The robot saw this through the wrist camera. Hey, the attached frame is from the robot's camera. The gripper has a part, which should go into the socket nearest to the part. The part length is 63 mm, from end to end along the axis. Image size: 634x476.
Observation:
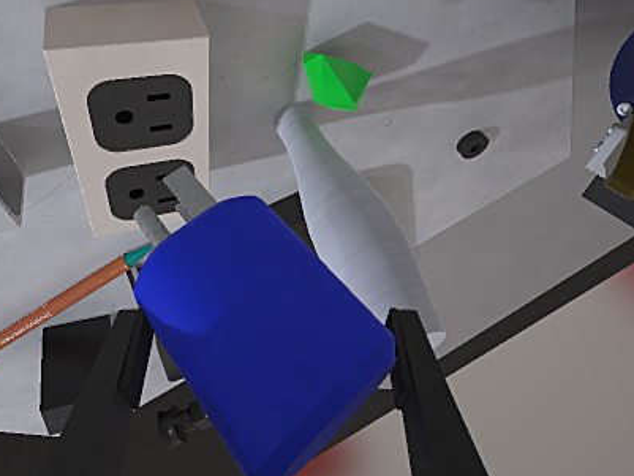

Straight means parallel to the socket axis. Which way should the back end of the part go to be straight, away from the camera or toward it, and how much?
Toward the camera, 2 degrees.
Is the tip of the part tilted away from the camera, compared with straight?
No
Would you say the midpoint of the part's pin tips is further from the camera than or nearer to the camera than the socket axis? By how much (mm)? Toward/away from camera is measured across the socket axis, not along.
4.8 mm nearer
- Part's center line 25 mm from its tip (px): [218, 269]
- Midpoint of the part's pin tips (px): [162, 198]
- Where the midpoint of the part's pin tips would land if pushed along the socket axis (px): [143, 103]
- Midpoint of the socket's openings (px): [143, 115]
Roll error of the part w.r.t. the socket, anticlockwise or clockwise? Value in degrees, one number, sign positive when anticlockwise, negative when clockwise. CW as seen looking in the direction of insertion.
12
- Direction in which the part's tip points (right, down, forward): [-0.63, -0.56, 0.53]
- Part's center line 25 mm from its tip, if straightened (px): [179, 285]
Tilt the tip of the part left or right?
Right
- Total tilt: 21°
